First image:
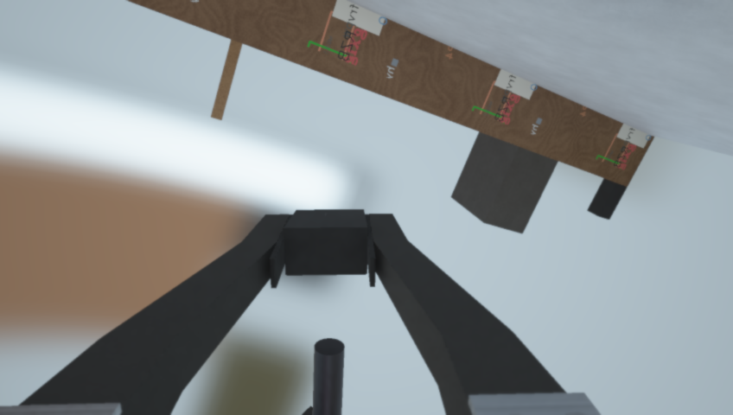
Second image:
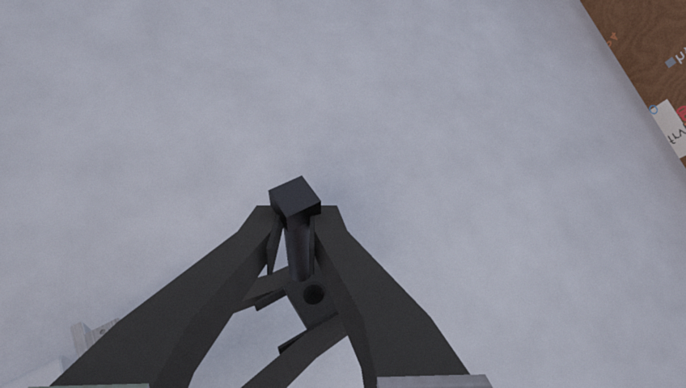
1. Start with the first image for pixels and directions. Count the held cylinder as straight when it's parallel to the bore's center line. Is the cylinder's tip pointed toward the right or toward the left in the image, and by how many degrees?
Toward the right, 2°

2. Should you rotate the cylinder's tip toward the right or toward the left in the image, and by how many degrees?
Toward the left, 2°

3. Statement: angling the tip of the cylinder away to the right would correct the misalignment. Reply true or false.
false

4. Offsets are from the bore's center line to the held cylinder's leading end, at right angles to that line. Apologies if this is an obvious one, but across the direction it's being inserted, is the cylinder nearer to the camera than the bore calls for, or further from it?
nearer

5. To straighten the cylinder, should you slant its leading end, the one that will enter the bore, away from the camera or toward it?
away

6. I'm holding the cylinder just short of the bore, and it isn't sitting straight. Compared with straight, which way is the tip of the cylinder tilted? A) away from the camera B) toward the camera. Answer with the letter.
B

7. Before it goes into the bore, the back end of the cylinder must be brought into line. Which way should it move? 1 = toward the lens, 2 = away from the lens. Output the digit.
1
